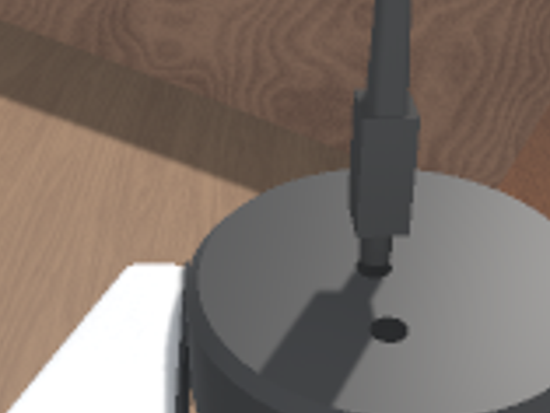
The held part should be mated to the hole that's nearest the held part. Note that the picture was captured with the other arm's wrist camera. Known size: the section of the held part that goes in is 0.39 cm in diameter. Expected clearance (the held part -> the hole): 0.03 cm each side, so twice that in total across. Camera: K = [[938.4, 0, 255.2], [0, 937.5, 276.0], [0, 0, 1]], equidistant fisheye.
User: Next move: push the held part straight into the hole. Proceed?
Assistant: Yes. It's lined up and straight, so slide it straight in.
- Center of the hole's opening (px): x=373, y=267
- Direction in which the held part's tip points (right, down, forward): [0.01, 0.79, 0.61]
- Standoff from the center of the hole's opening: 2 mm
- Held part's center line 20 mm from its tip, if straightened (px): x=386, y=107
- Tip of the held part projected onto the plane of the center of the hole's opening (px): x=373, y=267
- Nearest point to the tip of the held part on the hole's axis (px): x=374, y=256
